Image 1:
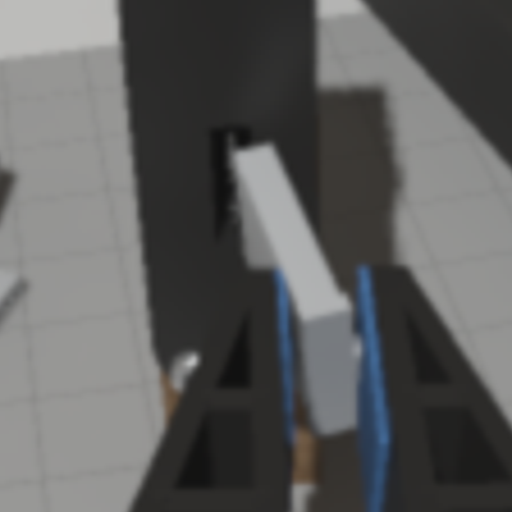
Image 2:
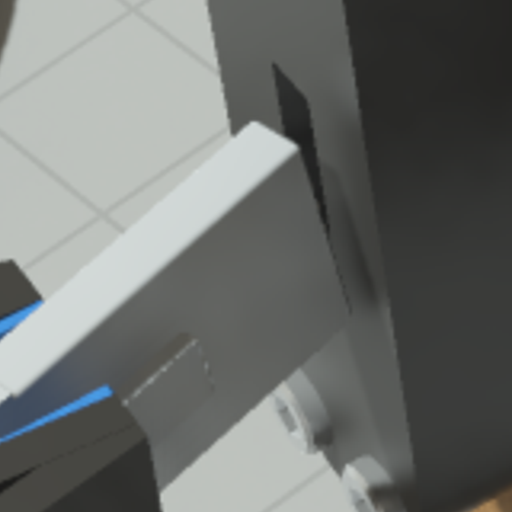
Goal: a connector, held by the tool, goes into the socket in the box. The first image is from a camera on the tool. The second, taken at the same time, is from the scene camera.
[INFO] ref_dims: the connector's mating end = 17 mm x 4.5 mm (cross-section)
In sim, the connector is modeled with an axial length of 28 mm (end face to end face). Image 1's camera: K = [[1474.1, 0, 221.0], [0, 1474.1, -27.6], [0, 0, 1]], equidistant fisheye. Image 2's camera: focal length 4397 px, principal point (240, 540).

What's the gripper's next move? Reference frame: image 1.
Tilt the connector's rear end 14 degrees left and 4 degrees closer to the camera, pivoting on its tip. Roll it 3 degrees clockwise, as seen from its rear end. Move the connector 2.8 mm left and 0.9 mm closer to the camera. Then slide it straight in.
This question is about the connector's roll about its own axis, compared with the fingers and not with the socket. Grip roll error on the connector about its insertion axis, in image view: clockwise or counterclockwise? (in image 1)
counterclockwise
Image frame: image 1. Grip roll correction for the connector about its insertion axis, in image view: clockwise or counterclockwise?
clockwise
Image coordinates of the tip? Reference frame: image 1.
(258, 203)
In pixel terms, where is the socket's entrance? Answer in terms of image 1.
(233, 188)
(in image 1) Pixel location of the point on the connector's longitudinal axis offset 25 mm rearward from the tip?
(323, 356)
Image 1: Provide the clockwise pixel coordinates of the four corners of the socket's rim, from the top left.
(208, 127), (251, 125), (256, 245), (216, 246)
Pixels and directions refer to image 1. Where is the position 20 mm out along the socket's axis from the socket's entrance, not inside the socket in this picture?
(234, 302)
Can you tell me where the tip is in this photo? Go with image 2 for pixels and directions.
(305, 219)
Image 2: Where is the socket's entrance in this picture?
(305, 173)
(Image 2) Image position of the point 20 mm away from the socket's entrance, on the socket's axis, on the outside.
(40, 307)
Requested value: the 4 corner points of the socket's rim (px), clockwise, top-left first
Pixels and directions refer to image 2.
(270, 58), (308, 100), (338, 283), (302, 241)
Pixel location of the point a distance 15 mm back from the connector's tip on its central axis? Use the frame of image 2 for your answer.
(143, 363)
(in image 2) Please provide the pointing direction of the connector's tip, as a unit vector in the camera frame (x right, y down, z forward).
[0.70, -0.64, 0.32]
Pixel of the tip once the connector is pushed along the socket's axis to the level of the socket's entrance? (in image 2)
(328, 208)
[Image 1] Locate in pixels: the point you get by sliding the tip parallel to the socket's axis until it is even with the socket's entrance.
(258, 193)
